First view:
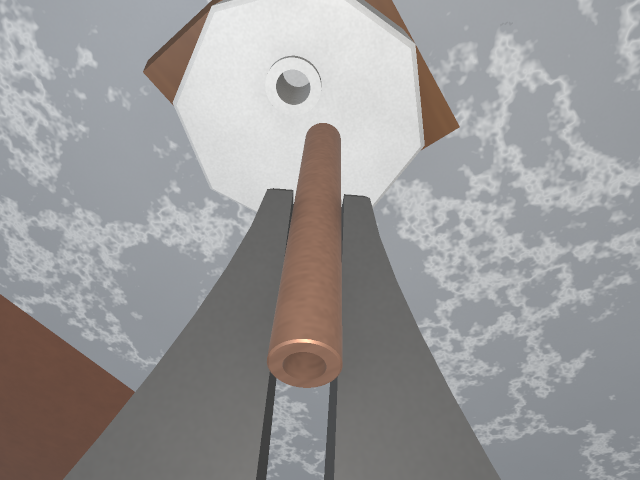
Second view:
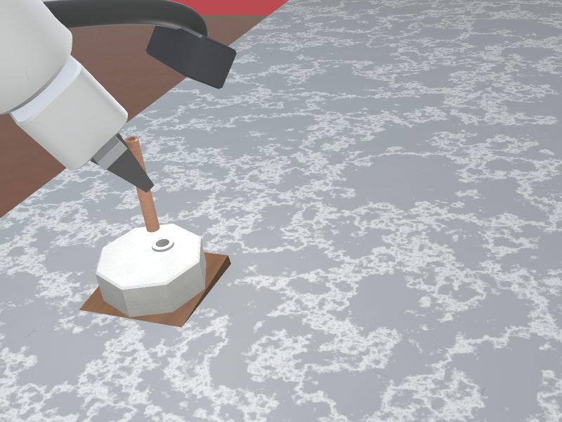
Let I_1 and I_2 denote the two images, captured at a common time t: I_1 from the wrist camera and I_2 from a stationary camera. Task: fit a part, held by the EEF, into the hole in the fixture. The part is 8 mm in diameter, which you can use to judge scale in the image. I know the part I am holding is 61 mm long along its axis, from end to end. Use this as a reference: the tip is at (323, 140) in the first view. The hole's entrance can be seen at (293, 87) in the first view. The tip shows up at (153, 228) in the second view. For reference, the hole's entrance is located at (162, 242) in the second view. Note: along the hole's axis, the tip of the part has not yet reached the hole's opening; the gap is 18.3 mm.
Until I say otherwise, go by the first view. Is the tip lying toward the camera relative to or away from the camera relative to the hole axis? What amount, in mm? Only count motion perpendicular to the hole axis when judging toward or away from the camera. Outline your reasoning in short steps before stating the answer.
The first view: tip at (323, 140), hole at (293, 87)
The second view: tip at (153, 228), hole at (162, 242)
Let g be the gap along the axis, d the offset away from the first view's camera, and s the offset to the right in the first view
s ≈ 9.0 mm
In the first view it looks 8.6 mm out along the axis: 0.28 g + 0.95 d - 0.14 s = 8.6
In the second view it looks 9.8 mm out along the axis: 0.83 g - 0.09 d - 0.55 s = 9.8
Solving: g = 18.3 mm, d = 5.0 mm
Answer: Away, 5.0 mm
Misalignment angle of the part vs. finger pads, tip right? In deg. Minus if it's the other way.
0
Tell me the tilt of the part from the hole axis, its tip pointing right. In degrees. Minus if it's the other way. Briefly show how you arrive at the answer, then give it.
Tip at (323, 140)
50 mm back along its center line: (310, 291)
If it were straight, that would be at (314, 291)
The difference has a component of 3.7 px left
At about 7.81 px/mm, that's 3.7 / 7.81 = 0.5 mm
Its tail end leans asin(0.5 / 50) = 1° that way, so its tip points right
Answer: 1
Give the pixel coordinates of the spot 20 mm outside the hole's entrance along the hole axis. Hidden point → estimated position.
(285, 113)
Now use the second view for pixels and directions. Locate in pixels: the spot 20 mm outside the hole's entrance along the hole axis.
(156, 217)
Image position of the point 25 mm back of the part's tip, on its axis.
(144, 193)
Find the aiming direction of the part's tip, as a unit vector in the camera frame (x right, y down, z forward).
[0.11, 0.84, 0.54]
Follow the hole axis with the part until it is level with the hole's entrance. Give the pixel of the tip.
(159, 252)
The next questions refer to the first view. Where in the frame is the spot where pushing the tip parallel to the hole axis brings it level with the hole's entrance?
(324, 113)
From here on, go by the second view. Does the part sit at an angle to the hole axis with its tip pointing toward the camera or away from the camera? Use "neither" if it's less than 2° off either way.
neither
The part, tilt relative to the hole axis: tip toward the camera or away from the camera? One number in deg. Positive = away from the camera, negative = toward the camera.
-1
